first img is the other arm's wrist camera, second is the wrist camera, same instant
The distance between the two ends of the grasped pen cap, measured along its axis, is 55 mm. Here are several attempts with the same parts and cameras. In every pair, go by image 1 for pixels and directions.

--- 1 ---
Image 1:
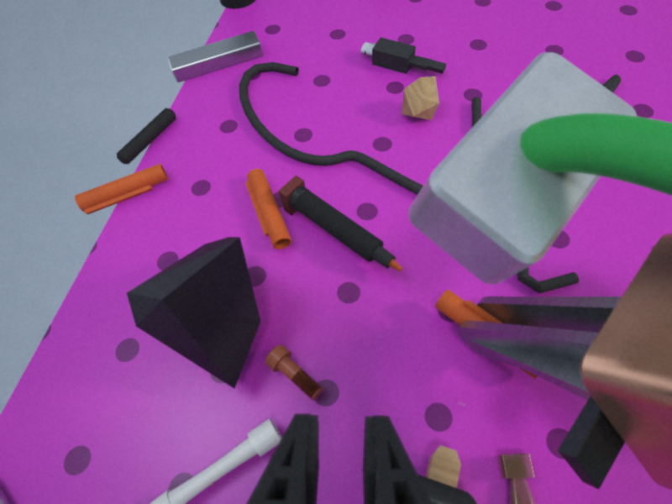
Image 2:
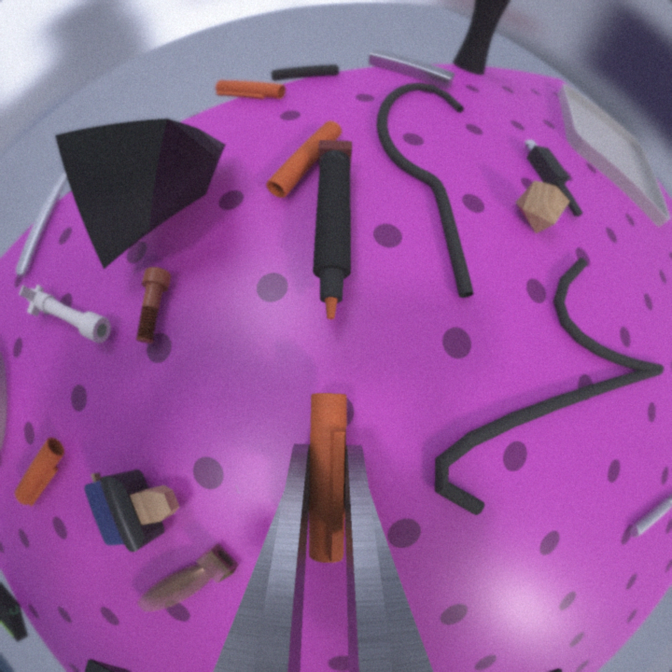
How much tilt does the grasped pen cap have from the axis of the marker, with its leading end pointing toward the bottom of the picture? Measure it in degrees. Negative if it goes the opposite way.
0
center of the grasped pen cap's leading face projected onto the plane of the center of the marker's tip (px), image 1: (401,269)

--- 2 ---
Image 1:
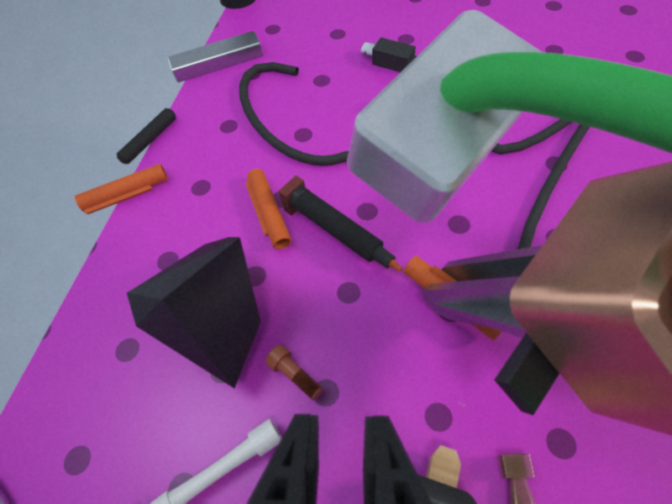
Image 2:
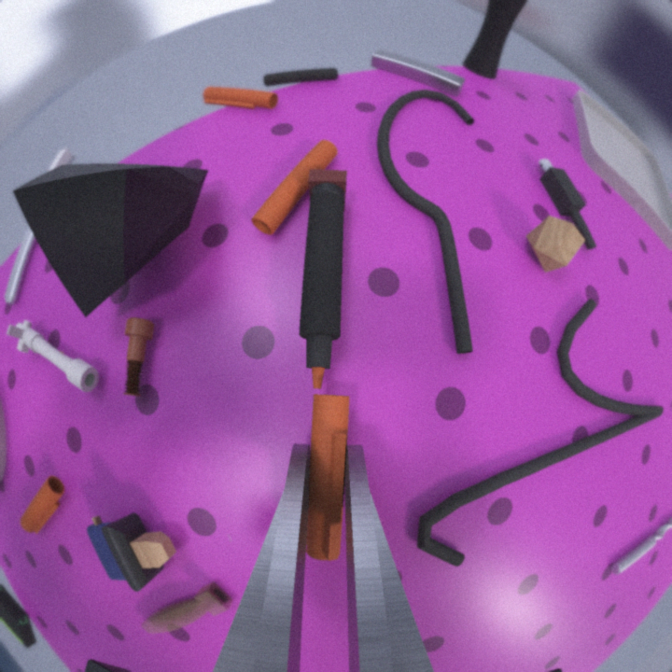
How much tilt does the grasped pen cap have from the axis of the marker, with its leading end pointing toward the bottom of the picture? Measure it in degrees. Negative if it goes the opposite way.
-2
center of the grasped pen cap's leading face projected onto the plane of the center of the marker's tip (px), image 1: (406,261)
